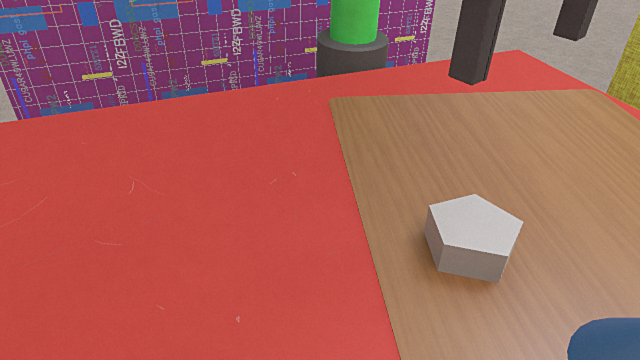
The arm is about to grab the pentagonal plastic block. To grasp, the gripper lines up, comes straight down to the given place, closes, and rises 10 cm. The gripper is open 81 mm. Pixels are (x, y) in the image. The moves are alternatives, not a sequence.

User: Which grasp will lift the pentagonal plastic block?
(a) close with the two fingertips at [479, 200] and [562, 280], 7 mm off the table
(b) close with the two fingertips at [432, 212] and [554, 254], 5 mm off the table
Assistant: (b)

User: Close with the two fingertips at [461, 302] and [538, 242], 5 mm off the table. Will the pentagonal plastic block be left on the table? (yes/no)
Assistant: yes

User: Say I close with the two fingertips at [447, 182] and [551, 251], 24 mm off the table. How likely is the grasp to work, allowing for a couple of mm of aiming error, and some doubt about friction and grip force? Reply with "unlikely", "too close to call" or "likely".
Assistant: too close to call
